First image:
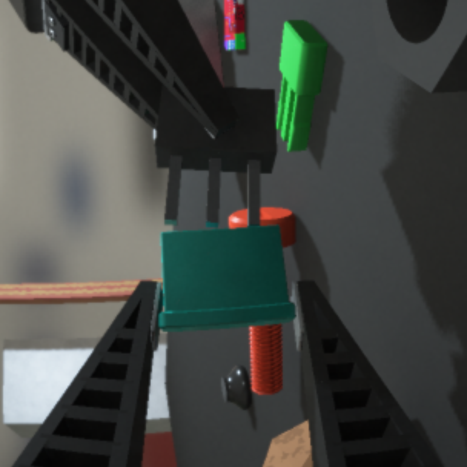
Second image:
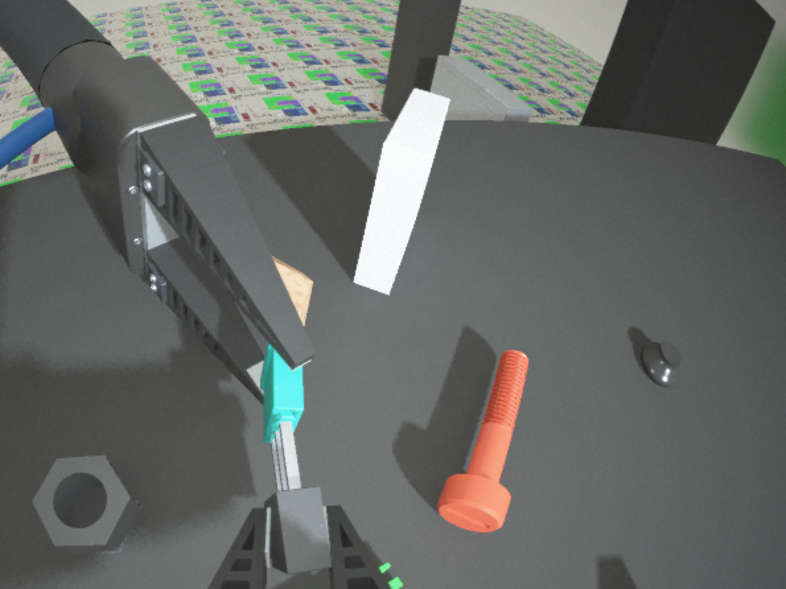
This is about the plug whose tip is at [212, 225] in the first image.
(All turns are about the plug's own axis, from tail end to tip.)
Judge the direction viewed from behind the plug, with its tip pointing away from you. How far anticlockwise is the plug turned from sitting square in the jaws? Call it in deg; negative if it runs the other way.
-10
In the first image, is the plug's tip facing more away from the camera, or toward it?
Toward
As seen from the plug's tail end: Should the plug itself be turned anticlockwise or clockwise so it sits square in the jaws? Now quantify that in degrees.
10° anticlockwise
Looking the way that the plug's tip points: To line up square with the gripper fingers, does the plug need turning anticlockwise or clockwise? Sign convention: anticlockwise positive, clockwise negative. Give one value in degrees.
10
